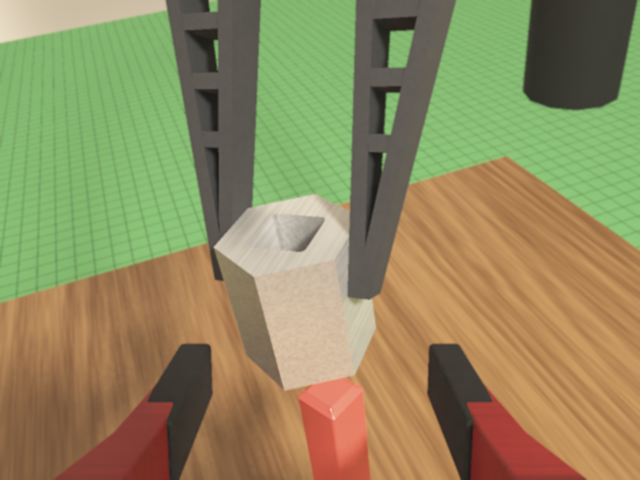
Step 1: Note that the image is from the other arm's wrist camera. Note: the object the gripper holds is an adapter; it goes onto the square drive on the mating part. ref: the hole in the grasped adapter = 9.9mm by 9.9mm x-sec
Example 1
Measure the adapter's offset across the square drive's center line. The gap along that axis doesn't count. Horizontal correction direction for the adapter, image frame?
right
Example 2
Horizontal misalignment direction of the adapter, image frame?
left
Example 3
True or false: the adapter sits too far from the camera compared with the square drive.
False
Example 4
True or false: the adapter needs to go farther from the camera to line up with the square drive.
True
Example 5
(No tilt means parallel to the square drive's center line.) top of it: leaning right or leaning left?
left
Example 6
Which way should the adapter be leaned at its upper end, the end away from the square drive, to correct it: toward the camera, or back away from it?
Toward the camera
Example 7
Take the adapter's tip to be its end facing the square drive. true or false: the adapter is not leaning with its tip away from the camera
true
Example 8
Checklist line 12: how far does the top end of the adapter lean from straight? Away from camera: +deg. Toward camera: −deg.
3.2°
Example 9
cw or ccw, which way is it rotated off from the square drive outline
ccw
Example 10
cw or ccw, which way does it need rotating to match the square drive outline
cw
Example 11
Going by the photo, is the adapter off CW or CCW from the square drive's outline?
It's off 19.9° CCW.
